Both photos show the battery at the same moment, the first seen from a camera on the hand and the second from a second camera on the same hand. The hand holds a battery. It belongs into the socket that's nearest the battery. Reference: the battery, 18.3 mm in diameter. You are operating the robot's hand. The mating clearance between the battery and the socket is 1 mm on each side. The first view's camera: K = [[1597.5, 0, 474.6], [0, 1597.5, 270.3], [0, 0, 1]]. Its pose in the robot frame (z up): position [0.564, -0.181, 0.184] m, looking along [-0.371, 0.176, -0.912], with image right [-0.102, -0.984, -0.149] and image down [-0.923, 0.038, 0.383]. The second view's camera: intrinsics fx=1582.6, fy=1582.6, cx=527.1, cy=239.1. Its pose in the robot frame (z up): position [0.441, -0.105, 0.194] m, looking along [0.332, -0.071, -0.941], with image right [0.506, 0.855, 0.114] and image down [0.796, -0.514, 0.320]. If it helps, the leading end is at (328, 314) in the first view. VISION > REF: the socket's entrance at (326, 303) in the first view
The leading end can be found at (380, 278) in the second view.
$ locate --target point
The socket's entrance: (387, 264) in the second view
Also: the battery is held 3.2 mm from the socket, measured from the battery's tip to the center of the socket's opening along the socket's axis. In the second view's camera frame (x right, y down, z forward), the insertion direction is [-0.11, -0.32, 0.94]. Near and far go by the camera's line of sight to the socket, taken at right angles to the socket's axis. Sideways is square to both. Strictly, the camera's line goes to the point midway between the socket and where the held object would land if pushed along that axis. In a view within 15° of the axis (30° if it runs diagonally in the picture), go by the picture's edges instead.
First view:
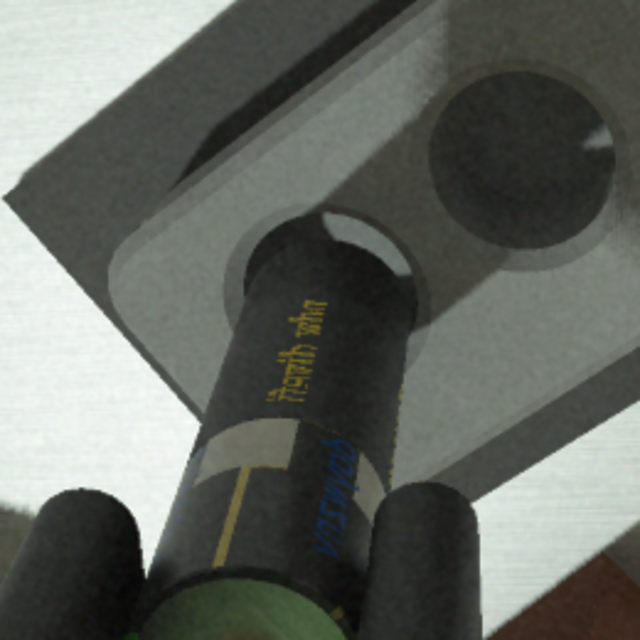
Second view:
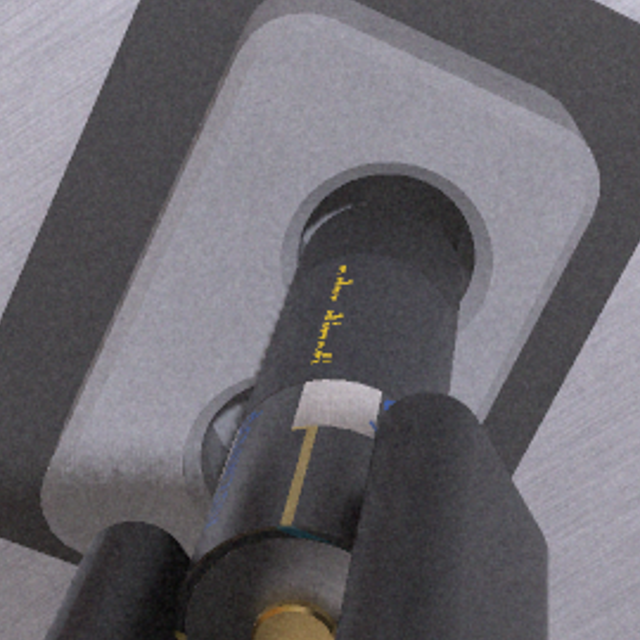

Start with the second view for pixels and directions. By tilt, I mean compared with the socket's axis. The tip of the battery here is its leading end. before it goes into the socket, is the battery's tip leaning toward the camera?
yes
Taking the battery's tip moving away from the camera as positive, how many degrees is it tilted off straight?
-3.3°
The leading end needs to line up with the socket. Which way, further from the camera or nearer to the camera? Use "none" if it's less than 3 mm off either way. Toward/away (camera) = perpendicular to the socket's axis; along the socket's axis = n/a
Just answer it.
none
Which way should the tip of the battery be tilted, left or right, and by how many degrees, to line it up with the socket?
Left, 7.3 degrees
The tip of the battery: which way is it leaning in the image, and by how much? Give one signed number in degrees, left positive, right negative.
-7.3°
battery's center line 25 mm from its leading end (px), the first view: (303, 419)
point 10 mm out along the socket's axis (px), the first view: (304, 340)
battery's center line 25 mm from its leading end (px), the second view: (356, 382)
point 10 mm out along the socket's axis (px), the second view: (390, 295)
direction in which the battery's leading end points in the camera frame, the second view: [0.01, -0.38, 0.92]
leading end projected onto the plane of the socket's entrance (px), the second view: (379, 268)
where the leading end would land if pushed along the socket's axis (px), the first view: (335, 302)
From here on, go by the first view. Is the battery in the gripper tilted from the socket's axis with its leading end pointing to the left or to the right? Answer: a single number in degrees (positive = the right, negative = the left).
-6.8
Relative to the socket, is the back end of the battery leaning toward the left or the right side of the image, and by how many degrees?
Toward the right side, 6.8 degrees
